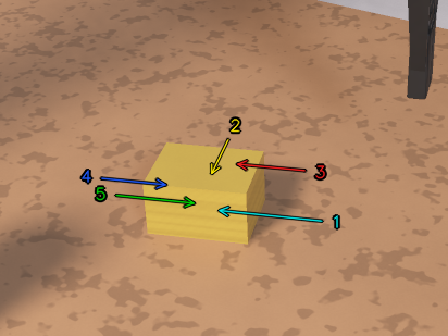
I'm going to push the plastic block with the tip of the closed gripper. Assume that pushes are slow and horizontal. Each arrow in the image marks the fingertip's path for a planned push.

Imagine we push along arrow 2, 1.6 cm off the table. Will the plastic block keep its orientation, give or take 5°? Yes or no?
Yes

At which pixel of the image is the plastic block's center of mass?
(206, 192)

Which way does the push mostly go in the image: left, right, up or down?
down
